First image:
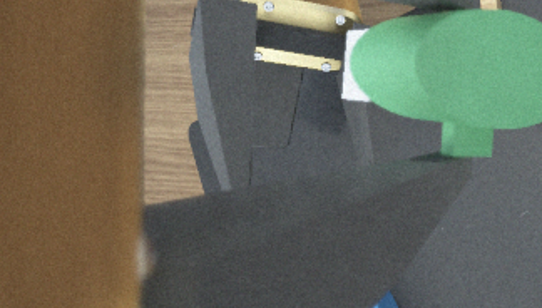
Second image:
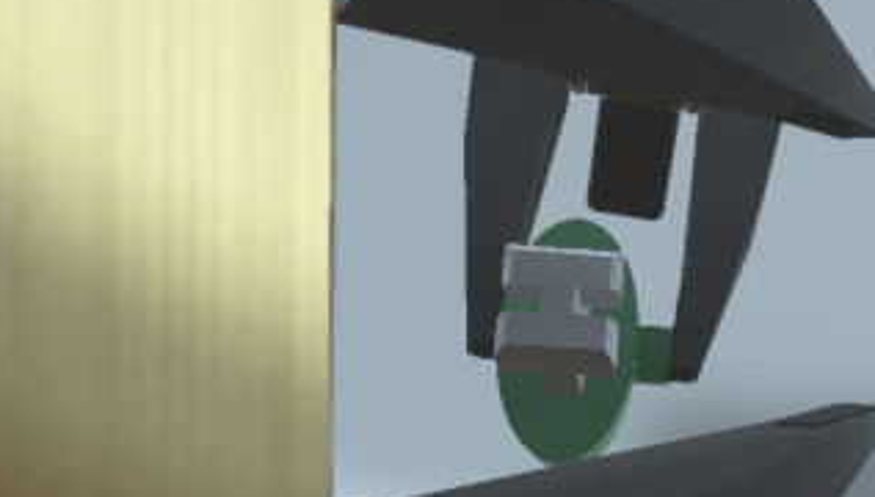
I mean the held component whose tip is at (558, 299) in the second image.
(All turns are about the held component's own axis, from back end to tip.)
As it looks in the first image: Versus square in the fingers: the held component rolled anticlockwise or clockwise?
Clockwise
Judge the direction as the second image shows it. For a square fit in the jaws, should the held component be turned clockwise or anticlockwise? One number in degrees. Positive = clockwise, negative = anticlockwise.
4
